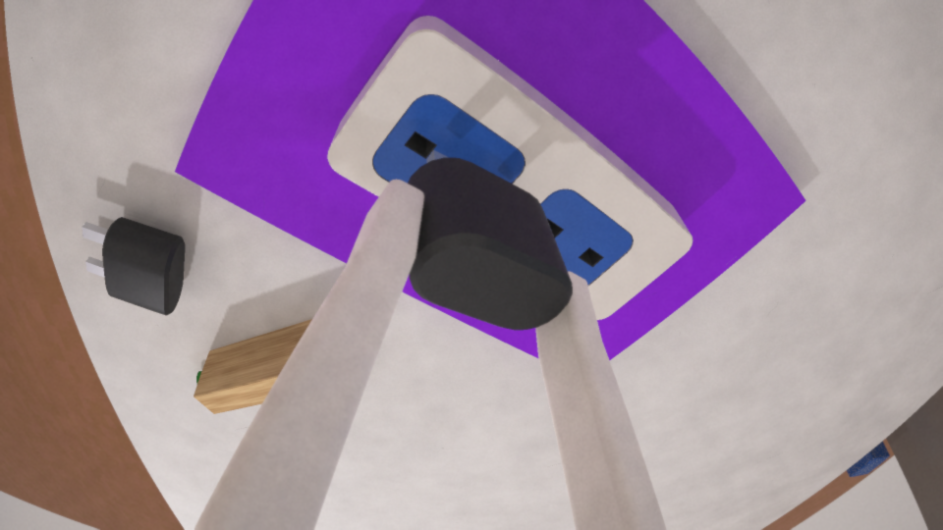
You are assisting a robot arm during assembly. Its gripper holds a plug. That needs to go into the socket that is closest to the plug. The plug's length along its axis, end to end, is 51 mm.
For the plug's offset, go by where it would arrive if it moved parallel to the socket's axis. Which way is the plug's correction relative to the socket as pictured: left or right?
Left
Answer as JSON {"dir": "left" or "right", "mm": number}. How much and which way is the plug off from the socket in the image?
{"dir": "right", "mm": 5.8}
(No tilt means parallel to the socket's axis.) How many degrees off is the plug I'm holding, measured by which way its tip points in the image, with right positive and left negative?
-5°
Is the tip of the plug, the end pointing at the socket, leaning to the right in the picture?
No
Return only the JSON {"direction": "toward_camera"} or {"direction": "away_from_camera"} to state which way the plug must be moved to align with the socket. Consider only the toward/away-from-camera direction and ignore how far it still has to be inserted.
{"direction": "toward_camera"}
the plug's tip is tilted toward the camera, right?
yes
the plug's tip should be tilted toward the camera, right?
no
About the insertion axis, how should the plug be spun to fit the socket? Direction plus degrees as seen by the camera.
CW 4°
